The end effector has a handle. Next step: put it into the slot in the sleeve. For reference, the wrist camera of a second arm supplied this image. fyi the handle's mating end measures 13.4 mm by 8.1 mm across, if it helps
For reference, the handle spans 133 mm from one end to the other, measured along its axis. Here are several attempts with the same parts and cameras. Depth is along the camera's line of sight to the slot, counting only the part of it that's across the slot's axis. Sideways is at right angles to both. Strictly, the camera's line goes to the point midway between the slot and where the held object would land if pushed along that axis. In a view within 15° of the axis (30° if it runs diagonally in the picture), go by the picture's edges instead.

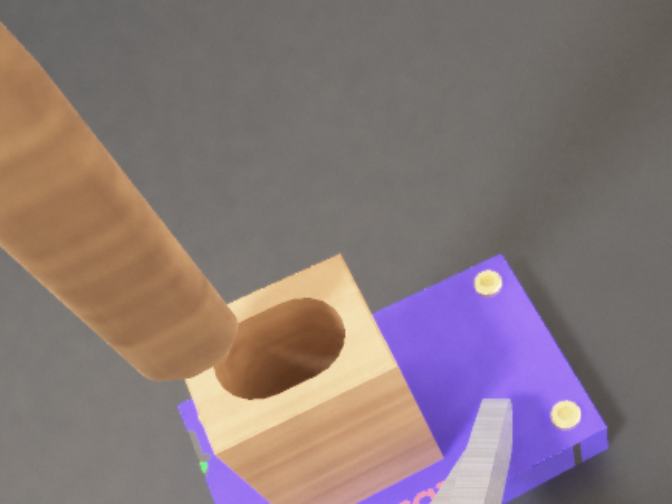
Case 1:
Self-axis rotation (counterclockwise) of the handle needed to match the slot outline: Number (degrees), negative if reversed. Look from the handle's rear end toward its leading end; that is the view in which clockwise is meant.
-5
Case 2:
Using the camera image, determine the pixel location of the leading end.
(200, 356)
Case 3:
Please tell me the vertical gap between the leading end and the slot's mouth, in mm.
8.1 mm

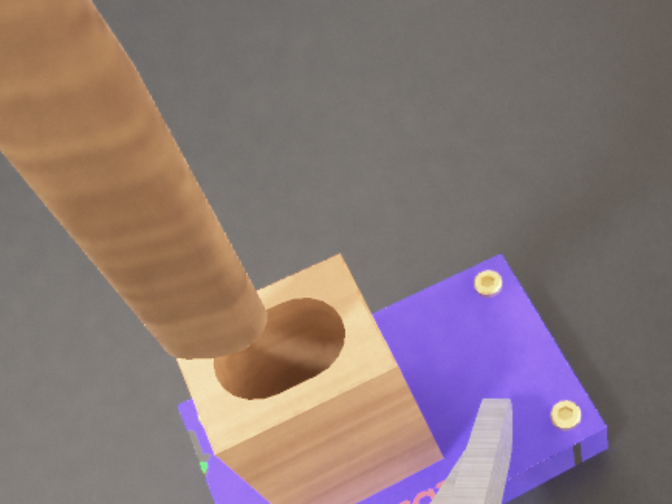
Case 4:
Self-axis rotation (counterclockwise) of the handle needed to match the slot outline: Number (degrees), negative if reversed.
10
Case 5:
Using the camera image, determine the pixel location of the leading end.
(223, 339)
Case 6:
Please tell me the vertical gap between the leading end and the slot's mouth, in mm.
8.1 mm

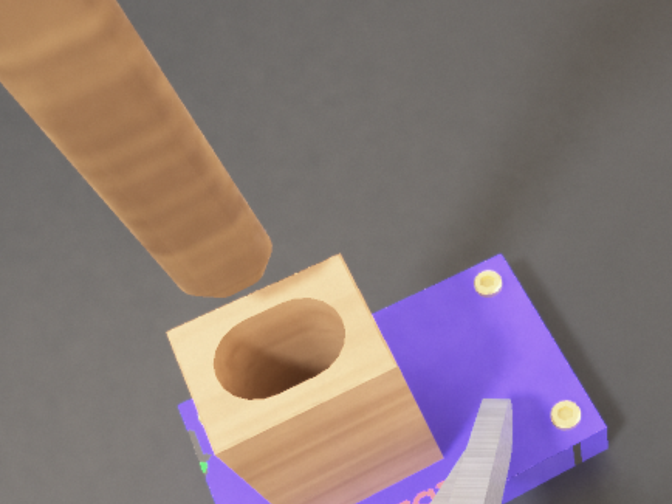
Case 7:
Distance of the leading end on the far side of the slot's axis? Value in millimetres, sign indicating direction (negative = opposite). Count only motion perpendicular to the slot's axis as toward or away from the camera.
8.7
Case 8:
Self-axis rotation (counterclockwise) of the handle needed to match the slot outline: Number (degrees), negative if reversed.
-3
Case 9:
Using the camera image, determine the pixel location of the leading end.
(236, 277)
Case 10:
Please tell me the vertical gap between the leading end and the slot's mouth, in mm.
7.1 mm
